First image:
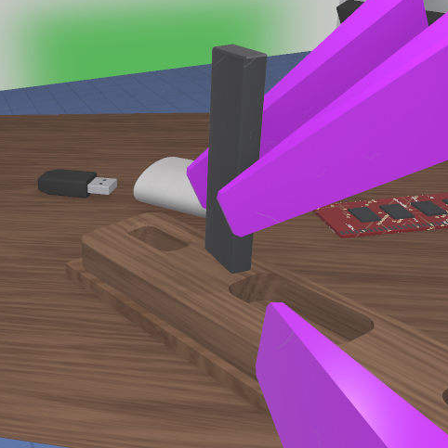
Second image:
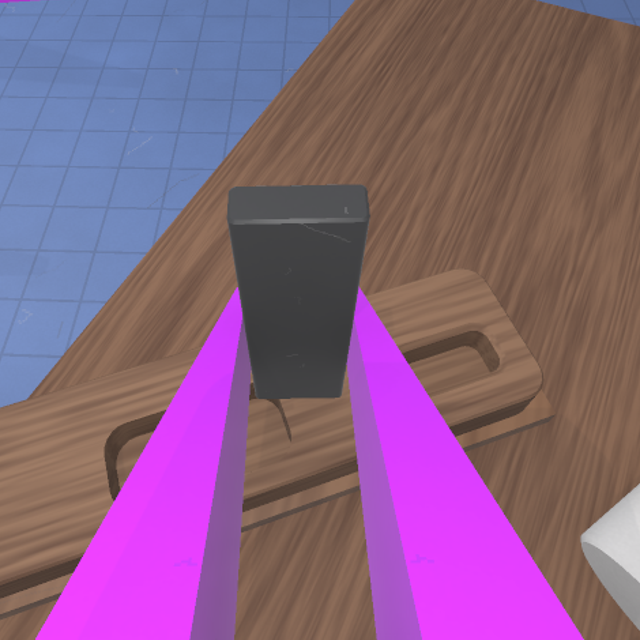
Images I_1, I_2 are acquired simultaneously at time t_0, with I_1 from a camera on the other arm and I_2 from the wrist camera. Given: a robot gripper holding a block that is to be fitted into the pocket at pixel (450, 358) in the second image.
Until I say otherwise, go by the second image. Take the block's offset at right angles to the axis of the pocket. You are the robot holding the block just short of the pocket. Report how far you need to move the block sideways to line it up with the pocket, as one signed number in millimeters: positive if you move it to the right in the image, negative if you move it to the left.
+34.3 mm
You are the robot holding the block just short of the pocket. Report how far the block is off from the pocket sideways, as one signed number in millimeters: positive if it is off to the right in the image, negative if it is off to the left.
-34.3 mm
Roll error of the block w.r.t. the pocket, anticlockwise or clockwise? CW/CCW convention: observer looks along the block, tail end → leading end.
clockwise
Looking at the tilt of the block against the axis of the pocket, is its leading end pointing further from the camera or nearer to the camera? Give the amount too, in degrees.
0°
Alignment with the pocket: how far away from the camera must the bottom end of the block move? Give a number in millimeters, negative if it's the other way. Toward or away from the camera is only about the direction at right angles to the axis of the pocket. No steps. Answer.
21.0
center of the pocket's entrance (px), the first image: (157, 235)
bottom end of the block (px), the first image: (226, 259)
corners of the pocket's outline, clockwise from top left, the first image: (124, 229), (149, 220), (192, 241), (166, 251)
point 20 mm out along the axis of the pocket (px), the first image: (157, 186)
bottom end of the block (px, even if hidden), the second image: (298, 384)
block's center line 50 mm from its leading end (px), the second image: (298, 266)
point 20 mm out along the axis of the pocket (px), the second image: (468, 321)
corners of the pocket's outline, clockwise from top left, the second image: (394, 353), (483, 324), (507, 364), (415, 396)
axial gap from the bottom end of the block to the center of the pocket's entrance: 6.5 mm
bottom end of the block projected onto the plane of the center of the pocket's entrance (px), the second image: (298, 395)
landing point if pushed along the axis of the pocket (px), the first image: (225, 276)
